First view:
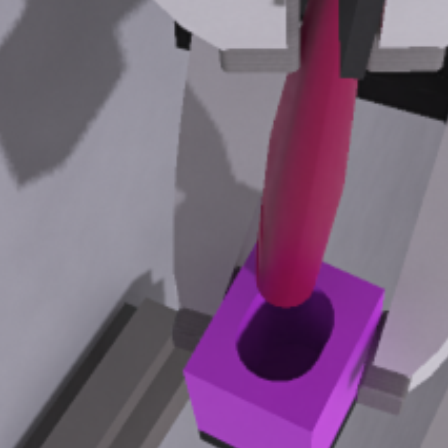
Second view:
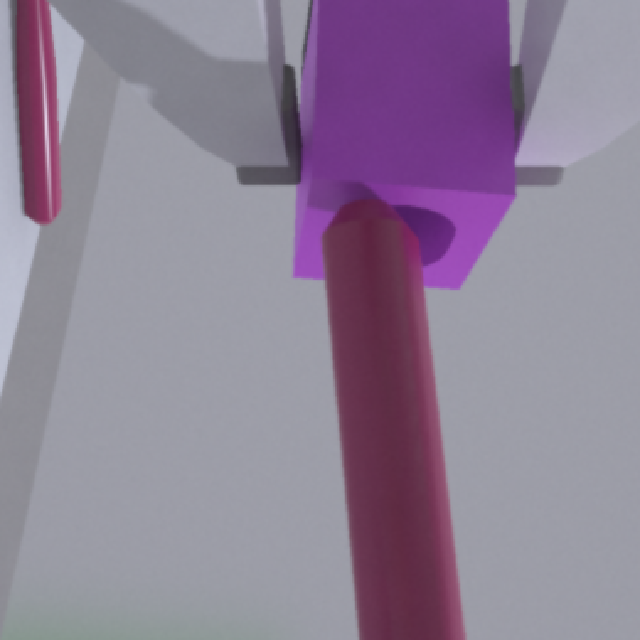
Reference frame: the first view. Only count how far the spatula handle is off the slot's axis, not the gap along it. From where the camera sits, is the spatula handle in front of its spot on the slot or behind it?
behind

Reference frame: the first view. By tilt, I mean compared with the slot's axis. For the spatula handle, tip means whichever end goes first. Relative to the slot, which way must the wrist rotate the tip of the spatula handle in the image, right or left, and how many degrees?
Right, 4 degrees

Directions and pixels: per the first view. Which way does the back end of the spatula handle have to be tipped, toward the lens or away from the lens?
Away from the lens

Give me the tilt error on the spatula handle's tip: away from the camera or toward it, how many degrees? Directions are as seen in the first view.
Away from the camera, 8°

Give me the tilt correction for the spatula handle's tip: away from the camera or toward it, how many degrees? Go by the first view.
Toward the camera, 8°

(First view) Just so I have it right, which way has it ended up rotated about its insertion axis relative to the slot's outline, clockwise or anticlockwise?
Anticlockwise

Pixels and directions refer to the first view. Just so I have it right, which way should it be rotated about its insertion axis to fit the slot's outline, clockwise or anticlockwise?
Clockwise
